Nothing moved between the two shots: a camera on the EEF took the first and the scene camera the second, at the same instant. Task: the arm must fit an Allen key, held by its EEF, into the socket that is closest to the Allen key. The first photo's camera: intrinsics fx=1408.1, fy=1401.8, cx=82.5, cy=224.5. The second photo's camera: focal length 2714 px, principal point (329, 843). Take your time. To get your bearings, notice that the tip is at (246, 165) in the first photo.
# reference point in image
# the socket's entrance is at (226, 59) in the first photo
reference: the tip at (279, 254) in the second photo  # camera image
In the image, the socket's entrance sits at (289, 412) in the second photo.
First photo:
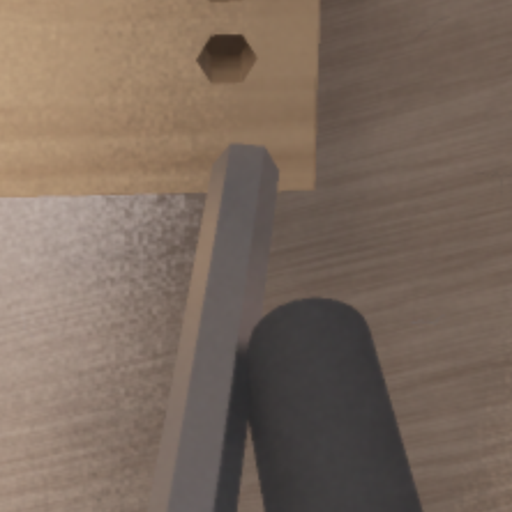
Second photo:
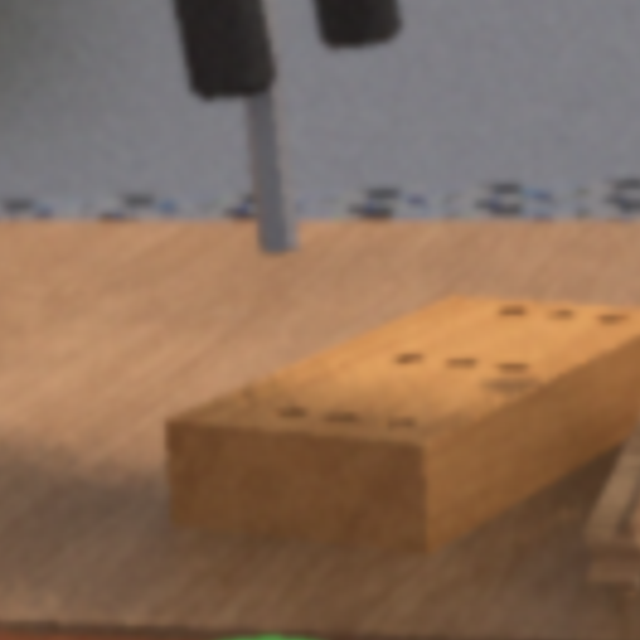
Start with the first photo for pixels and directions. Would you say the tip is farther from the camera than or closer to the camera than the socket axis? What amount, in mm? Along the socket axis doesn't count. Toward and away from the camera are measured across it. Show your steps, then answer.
The first photo: tip at (246, 165), socket at (226, 59)
The second photo: tip at (279, 254), socket at (289, 412)
Let g be the gap along the axis, d the offset away from the first photo's camera, and s the offset to the right in the first photo
s ≈ 1.2 mm
In the first photo it looks 9.9 mm out along the axis: 0.42 g + 0.91 d - 0.01 s = 9.9
In the second photo it looks 23.5 mm out along the axis: 0.97 g + 0.11 d - 0.21 s = 23.5
Solving: g = 24.5 mm, d = -0.4 mm
So: Closer, 0.4 mm

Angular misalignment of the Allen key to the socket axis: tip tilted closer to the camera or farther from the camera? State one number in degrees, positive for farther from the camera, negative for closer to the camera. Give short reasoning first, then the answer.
Tip at (246, 165)
30 mm back along its center line: (209, 400)
If it were straight, that would be at (261, 360)
The difference has a component of 41.5 px farther from the camera
At about 10.62 px/mm, that's 41.5 / 10.62 = 3.9 mm
Its tail end leans asin(3.9 / 30) = 7° that way, so its tip points closer to the camera
So: -7

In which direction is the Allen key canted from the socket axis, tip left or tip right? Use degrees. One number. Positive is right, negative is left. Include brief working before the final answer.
Tip at (246, 165)
30 mm back along its center line: (209, 400)
If it were straight, that would be at (261, 360)
The difference has a component of 54.8 px left
At about 13.43 px/mm, that's 54.8 / 13.43 = 4.1 mm
Its tail end leans asin(4.1 / 30) = 8° that way, so its tip points right
So: 8

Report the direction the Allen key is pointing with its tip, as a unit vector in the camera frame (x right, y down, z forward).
[0.18, -0.63, 0.76]

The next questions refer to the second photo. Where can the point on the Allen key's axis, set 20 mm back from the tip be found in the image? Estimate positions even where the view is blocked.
(265, 116)

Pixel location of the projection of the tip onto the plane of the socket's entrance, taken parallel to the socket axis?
(287, 414)

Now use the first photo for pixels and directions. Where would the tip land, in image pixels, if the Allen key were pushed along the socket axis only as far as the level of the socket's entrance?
(237, 55)

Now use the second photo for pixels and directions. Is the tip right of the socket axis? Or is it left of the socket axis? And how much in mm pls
Left, 0.3 mm
